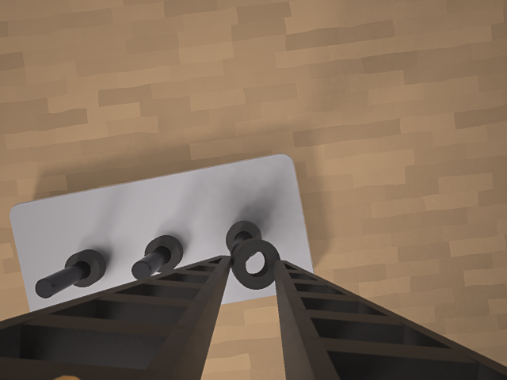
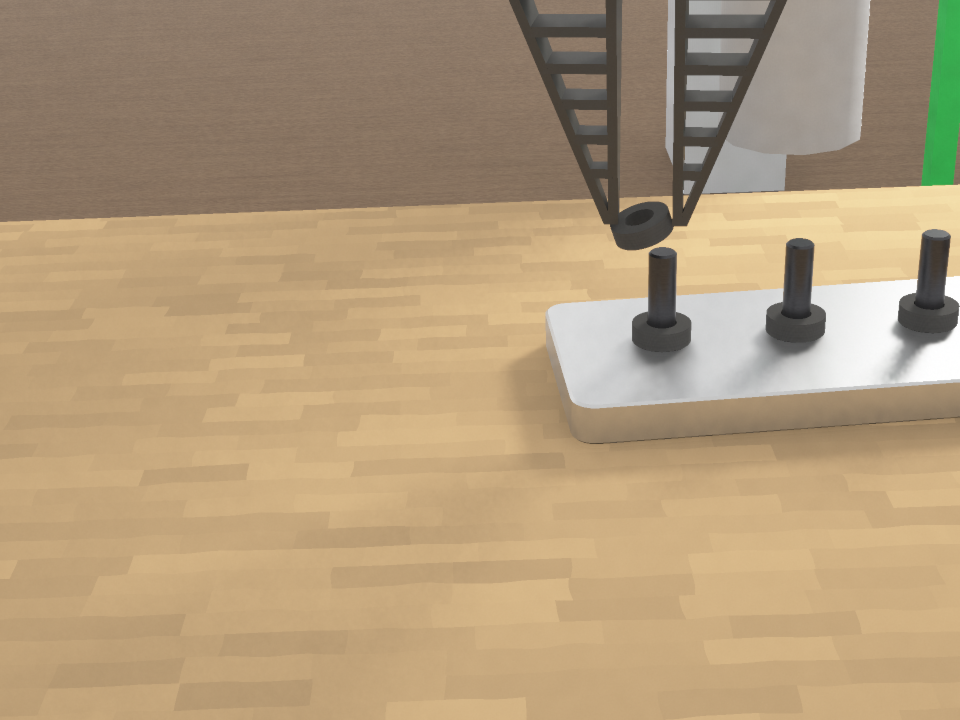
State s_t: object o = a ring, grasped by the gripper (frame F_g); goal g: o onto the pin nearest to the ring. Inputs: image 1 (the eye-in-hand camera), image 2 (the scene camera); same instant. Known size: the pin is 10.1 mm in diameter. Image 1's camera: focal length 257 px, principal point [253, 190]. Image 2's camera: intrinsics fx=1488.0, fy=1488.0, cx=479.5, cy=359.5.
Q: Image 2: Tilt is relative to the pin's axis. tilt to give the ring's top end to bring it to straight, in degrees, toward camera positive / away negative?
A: -7°
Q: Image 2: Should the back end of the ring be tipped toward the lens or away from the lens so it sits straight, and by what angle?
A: Away from the lens, 7°
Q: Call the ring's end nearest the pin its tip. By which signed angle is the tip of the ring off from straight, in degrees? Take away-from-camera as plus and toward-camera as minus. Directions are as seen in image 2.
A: +7°
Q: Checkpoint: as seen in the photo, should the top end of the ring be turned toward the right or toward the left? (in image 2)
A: right
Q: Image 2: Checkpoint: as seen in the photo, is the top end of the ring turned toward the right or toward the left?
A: left
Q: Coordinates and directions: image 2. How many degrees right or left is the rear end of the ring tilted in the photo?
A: 17° left.
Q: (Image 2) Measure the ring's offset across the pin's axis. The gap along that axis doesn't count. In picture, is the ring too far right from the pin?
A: No
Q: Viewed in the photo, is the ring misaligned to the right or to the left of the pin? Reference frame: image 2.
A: Left
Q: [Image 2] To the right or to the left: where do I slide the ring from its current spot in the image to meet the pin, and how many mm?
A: To the right, 6.4 mm
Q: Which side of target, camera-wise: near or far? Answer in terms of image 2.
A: Far.
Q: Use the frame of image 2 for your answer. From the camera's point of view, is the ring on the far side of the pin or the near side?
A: The far side
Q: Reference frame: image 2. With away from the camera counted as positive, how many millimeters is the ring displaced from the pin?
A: 2.2 mm
